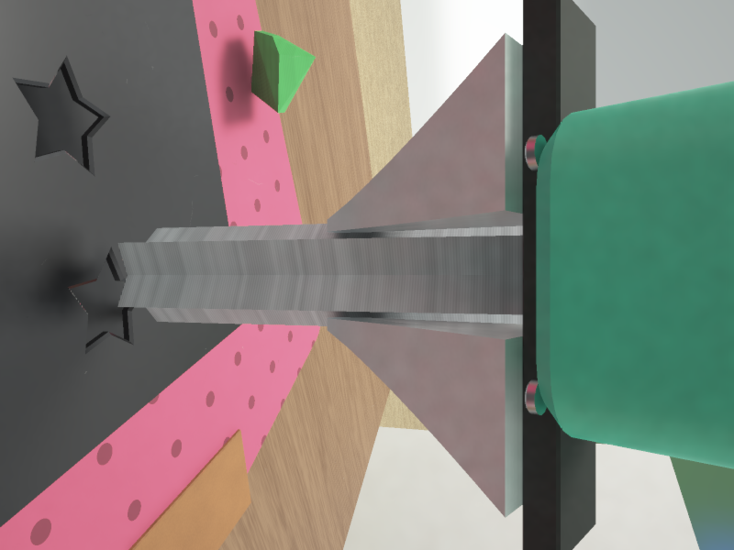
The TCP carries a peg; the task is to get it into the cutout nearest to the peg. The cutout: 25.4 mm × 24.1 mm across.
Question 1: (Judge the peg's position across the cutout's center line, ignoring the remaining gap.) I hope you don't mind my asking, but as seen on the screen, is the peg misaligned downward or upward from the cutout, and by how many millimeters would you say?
Upward, 7.4 mm
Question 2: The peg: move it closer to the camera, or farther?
Farther
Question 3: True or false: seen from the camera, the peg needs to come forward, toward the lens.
False
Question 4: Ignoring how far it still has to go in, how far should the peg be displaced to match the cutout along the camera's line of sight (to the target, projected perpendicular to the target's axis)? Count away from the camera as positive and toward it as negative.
+2.7 mm
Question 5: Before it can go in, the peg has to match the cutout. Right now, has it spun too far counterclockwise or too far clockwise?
clockwise
